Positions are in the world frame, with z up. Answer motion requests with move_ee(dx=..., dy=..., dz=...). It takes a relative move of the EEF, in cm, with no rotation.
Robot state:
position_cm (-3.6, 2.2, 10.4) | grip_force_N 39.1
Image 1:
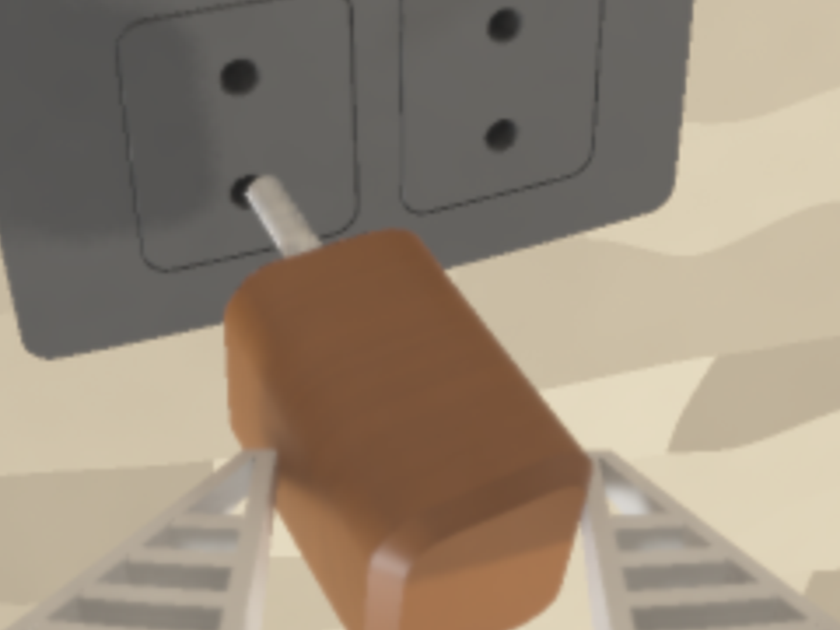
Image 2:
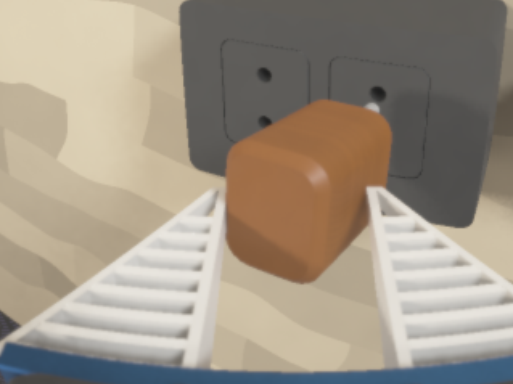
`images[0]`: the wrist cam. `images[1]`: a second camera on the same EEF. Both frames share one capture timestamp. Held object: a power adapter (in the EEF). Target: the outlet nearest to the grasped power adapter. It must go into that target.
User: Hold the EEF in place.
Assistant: move_ee(dx=0.0, dy=0.0, dz=0.0)
